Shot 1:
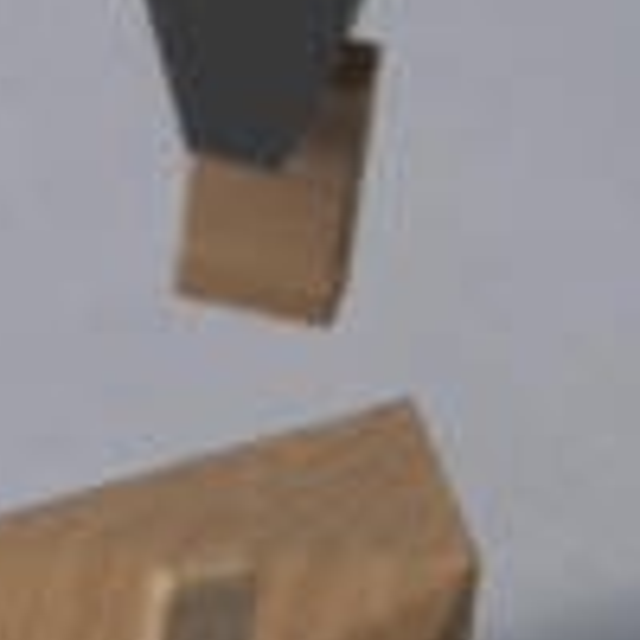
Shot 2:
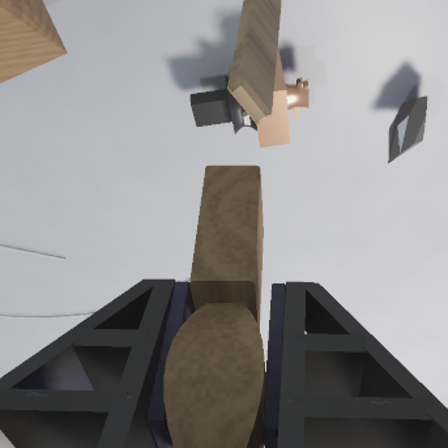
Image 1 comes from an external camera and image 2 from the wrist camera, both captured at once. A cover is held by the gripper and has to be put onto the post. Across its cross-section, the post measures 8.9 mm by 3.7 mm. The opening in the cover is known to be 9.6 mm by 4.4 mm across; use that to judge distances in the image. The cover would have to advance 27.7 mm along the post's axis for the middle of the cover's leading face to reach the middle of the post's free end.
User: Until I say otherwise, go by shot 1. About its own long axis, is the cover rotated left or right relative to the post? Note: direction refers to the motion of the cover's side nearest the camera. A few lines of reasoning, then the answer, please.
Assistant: Across its leading end, its midline runs from (181,272) to (339,306)
Matched to the post, that would run from (186,300) to (333,277)
So it's rolled about 36° left
Final answer: left

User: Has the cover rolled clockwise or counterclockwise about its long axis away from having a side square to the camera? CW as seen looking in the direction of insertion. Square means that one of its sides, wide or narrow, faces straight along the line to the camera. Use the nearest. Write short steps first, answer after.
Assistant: Across its leading end, its midline runs from (181,272) to (339,306)
Square to the camera, that would run from (179,277) to (341,300)
So it's rolled about 7° clockwise
Final answer: clockwise
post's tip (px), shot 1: (207,568)
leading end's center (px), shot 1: (260,289)
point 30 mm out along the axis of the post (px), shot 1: (263,265)
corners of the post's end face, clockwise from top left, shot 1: (158,565), (243,553), (256,572), (171,584)
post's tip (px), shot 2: (249,104)
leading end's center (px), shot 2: (236,200)
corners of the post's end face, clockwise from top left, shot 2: (229,91), (241,82), (268,116), (257,124)
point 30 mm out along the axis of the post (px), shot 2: (235,211)
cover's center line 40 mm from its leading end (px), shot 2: (216,441)
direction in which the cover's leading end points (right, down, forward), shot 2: [0.00, -0.82, 0.57]
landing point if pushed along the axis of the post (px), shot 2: (249,103)
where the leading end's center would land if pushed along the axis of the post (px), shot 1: (208,568)
